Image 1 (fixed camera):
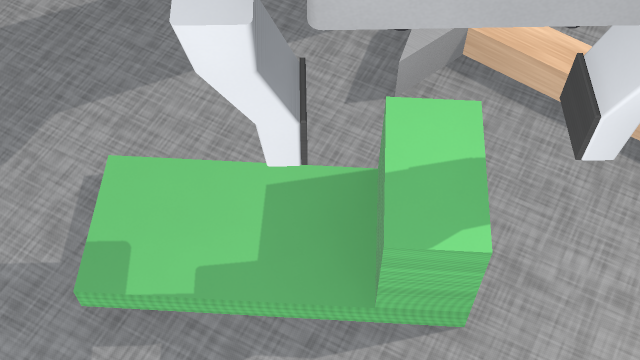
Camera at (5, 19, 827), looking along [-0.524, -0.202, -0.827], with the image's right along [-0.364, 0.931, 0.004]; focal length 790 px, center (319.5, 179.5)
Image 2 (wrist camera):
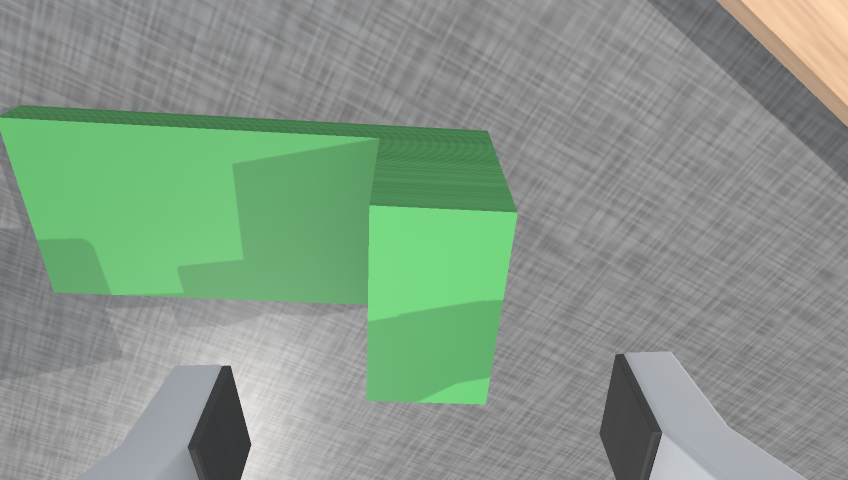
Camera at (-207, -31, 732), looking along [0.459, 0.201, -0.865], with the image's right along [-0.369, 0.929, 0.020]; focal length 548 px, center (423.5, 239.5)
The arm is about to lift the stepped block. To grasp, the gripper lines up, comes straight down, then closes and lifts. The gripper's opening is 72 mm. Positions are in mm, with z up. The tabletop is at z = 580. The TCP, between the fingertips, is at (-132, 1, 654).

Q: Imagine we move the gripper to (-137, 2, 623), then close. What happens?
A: It's held firmly, and lifts cleanly.
